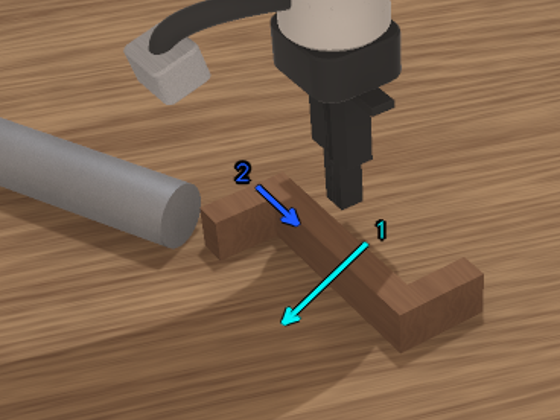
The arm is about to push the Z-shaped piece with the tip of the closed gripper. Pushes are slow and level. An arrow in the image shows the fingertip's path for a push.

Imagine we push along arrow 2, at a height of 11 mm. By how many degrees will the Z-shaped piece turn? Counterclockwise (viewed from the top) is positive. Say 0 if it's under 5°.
0
